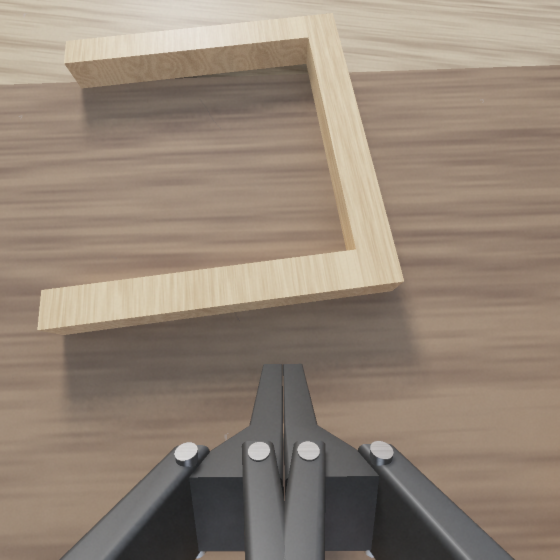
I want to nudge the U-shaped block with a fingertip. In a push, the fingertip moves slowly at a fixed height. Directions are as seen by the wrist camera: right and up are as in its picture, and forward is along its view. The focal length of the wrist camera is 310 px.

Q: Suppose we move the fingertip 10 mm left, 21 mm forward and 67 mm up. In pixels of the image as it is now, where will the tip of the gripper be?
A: [257, 206]

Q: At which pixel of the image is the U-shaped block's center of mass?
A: [253, 150]

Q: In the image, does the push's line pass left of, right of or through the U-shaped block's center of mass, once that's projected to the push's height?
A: Through it

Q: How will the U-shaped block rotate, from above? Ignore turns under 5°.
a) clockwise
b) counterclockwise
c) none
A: c

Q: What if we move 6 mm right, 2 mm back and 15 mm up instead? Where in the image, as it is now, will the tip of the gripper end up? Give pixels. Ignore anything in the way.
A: [301, 349]

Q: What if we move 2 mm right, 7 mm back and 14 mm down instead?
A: [288, 446]

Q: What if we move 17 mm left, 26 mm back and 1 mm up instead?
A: [217, 426]

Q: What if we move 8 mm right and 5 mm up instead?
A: [305, 376]
